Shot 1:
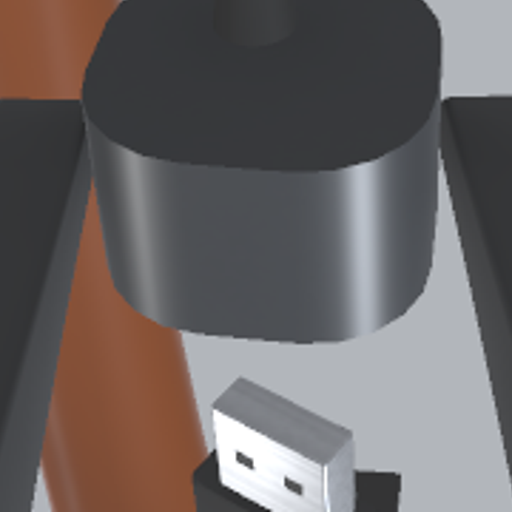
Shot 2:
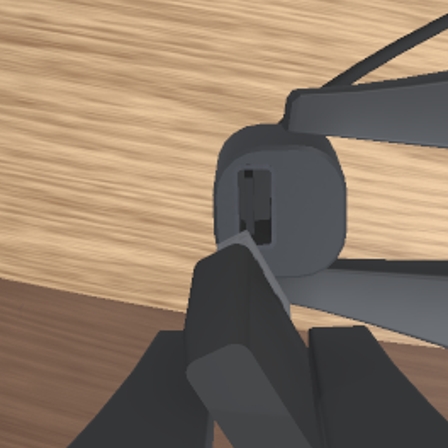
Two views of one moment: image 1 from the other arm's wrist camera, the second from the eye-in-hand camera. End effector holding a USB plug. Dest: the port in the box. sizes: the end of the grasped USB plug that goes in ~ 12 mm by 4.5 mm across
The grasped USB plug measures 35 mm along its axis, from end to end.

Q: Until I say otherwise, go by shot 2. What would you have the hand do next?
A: Turn the USB plug 27° clockwise, as seen from its back end. Then guide it straight in.
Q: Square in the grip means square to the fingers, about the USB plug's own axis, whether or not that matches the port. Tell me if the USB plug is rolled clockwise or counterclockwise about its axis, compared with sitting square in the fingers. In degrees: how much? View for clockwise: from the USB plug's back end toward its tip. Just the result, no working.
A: 27° counterclockwise
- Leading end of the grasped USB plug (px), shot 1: x=281, y=418
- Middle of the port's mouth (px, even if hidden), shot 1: x=265, y=195
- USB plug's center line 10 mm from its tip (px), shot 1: x=286, y=484
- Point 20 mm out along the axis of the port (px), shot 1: x=277, y=369
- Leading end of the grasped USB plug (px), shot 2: x=253, y=274
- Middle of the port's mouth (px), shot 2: x=254, y=207
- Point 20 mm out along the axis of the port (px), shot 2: x=255, y=254
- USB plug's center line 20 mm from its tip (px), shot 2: x=254, y=346
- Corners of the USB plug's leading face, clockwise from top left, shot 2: x=216, y=244, x=247, y=228, x=290, y=303, x=260, y=318
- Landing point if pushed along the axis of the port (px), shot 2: x=253, y=207
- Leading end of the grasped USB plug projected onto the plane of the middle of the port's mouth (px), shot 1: x=266, y=193
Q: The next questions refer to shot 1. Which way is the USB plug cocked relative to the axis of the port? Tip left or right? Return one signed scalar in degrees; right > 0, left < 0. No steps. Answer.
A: 0
